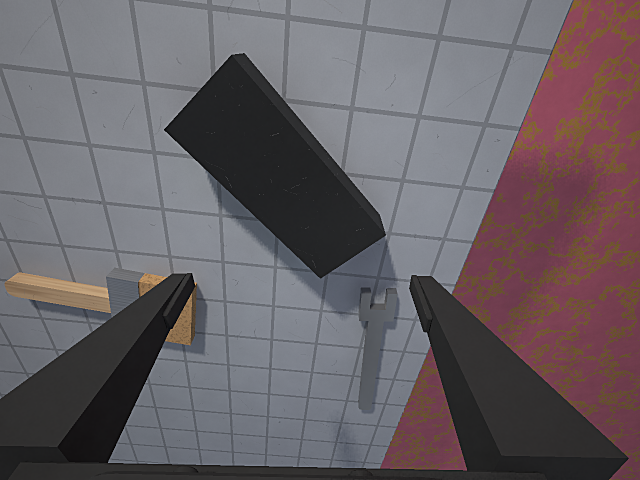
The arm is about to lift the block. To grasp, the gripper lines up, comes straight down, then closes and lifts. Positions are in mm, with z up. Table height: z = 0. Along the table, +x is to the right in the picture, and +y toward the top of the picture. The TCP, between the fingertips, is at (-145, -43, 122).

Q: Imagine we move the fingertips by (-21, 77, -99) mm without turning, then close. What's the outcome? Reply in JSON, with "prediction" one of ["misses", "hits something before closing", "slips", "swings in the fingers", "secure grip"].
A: {"prediction": "slips"}

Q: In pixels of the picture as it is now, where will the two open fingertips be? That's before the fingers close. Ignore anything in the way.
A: (190, 57) and (351, 57)

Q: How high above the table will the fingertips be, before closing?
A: 22 mm
